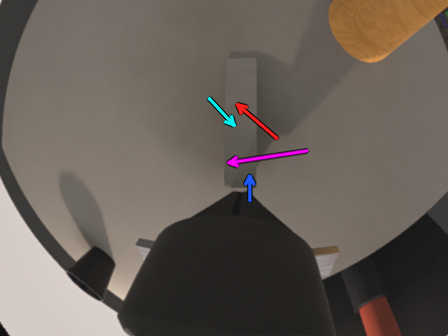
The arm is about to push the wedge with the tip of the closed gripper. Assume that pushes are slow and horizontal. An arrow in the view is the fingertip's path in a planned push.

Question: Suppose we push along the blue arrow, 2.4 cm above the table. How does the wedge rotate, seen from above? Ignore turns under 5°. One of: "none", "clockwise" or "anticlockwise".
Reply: none
